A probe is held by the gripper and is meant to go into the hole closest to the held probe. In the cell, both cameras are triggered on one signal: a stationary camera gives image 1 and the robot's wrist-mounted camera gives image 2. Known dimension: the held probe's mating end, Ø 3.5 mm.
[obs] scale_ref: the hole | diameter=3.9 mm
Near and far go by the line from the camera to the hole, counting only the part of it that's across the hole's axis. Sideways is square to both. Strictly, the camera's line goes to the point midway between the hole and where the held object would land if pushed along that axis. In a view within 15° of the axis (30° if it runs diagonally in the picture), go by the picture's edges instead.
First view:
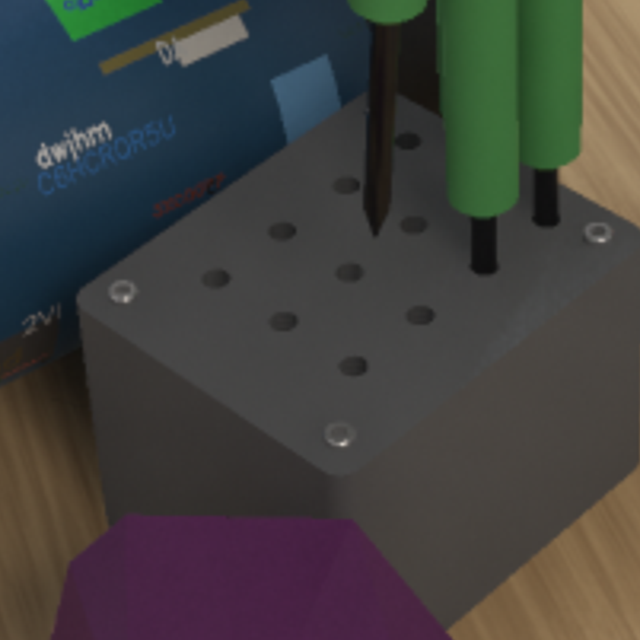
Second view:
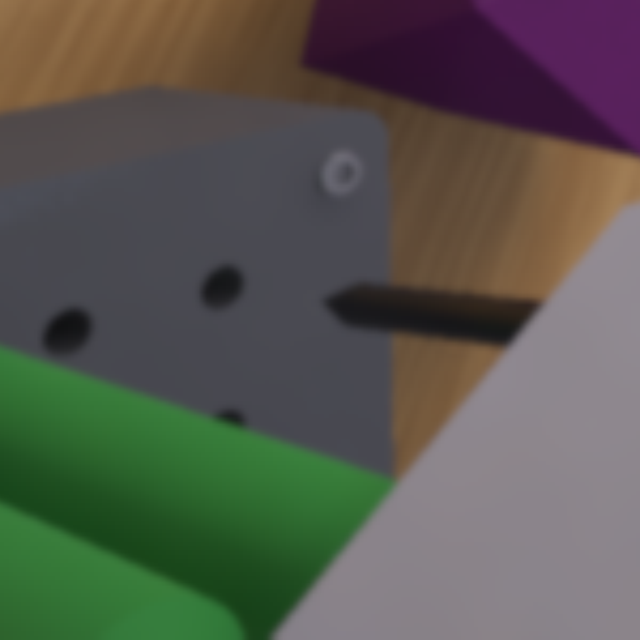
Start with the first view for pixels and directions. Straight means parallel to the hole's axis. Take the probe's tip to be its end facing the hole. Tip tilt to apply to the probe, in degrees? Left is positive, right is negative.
-4°

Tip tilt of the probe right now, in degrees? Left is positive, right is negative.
+4°

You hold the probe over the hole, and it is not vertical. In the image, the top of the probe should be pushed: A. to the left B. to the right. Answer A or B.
A

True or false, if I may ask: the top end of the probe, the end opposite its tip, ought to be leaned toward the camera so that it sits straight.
False

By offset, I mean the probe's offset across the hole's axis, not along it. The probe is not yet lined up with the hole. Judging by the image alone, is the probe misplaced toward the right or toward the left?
Toward the right
